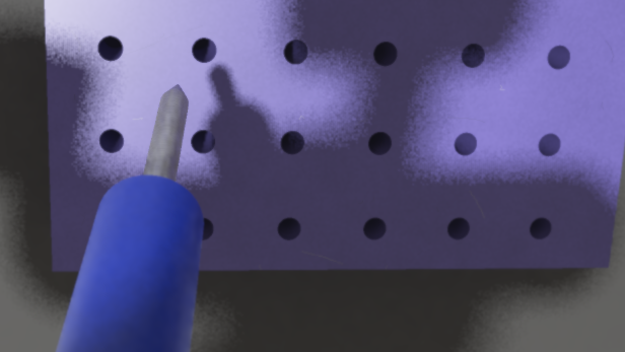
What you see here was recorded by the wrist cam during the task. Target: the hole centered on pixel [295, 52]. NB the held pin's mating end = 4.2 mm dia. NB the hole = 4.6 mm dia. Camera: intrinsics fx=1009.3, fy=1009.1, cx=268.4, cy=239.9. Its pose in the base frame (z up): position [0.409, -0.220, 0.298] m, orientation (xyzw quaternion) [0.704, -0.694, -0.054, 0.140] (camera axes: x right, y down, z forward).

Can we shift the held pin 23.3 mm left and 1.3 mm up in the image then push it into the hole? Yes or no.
No. That move goes the wrong way. Swing the held pin's back end 7° right and 16° up in the image, pivoting on its tip. Move the held pin 23.3 mm right and 1.3 mm up in the image. Then push it straight in.
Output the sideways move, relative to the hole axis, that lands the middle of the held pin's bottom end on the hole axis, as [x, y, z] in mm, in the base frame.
[2.0, -23.3, 0.0]
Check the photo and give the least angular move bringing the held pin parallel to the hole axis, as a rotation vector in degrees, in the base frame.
[6, 16, 0]
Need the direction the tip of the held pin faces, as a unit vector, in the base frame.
[0.27, -0.11, -0.96]
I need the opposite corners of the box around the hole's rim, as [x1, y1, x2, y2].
[283, 39, 307, 64]
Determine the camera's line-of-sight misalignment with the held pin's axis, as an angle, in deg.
23°
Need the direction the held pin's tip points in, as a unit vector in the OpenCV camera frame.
[0.00, -0.52, 0.85]
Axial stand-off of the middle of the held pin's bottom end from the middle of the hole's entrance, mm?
Can't tell exactly when looking along the axis: probably 31 to 52 mm. A look from the side would settle it.
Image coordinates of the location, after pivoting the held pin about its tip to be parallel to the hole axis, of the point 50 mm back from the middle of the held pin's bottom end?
x=193, y=147
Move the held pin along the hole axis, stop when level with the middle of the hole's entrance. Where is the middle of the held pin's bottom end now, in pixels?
x=171, y=60
